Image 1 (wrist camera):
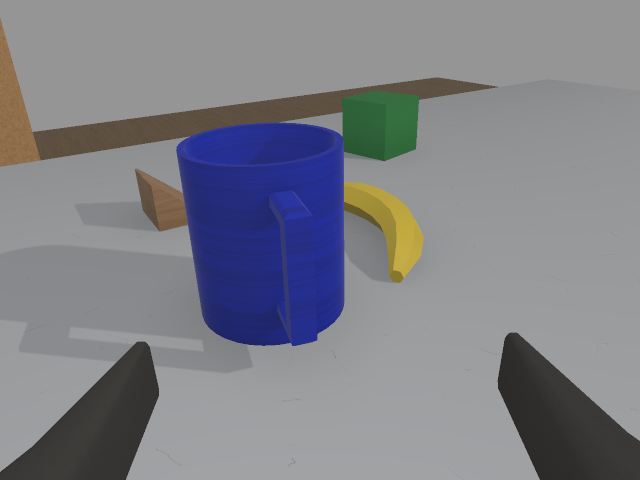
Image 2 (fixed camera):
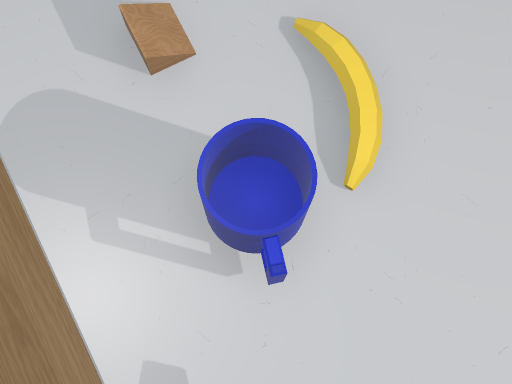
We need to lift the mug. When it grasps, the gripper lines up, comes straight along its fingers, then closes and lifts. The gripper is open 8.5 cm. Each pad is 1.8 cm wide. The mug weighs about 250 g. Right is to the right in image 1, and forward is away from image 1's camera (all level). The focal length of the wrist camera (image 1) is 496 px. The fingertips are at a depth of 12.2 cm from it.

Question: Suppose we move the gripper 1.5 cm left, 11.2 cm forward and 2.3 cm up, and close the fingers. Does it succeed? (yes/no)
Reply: no

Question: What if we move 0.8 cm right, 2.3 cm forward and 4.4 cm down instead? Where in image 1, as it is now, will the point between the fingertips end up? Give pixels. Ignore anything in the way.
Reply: [354, 423]

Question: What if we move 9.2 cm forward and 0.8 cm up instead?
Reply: [323, 196]

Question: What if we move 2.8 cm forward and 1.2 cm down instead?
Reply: [326, 334]

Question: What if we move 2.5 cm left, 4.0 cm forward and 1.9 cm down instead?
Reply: [252, 331]
